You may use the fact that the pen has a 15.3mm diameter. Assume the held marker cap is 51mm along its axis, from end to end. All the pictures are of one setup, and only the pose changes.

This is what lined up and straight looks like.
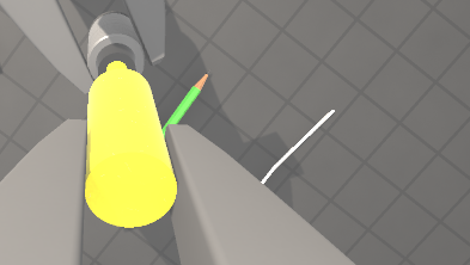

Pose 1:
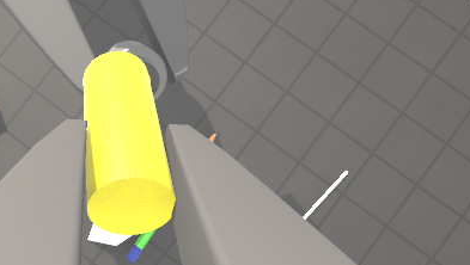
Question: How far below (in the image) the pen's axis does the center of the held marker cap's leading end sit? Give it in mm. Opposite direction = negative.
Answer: -3

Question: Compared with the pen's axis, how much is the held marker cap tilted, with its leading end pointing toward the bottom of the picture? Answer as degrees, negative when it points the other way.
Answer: -25.2
